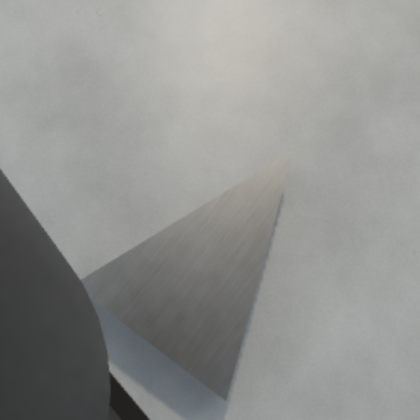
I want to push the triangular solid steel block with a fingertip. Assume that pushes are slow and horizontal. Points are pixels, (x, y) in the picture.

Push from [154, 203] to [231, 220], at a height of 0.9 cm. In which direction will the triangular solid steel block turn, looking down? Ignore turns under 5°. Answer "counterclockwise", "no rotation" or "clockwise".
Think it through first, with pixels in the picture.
In the picture, it goes mostly right.
The center of mass is at [197, 279].
The push's line passes above the center of mass.
Pushing right, above the center of mass, turns it clockwise.
Answer: clockwise
